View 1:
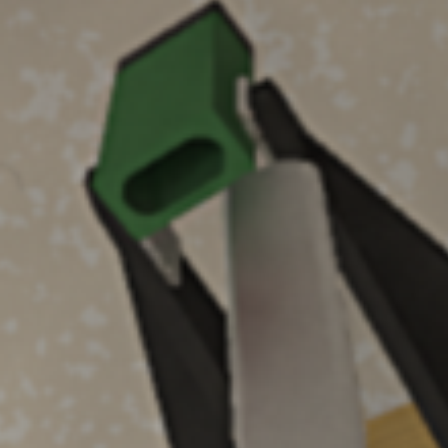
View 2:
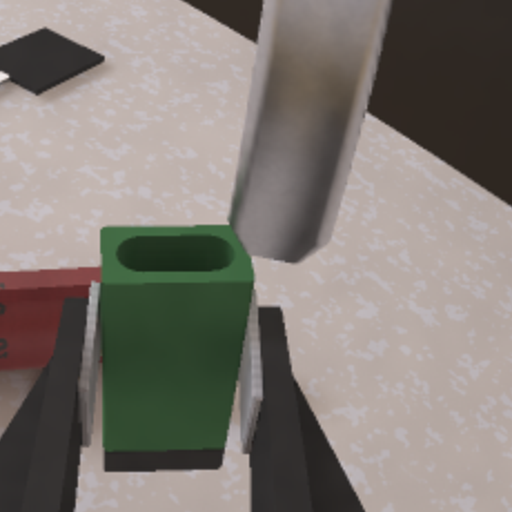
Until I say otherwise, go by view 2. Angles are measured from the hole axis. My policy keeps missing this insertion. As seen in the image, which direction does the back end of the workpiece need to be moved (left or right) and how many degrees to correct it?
Left, 3 degrees
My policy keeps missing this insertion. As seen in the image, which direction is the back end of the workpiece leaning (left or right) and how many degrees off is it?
Right, 3 degrees
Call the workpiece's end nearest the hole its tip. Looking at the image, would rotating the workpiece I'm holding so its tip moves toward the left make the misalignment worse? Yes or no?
Yes
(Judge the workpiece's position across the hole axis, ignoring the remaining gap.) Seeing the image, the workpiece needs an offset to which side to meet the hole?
The left
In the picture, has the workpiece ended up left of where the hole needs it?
No
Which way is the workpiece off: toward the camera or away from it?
Toward the camera, 2.5 mm.
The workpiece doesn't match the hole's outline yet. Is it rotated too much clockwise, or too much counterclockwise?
It's rotated too much clockwise.
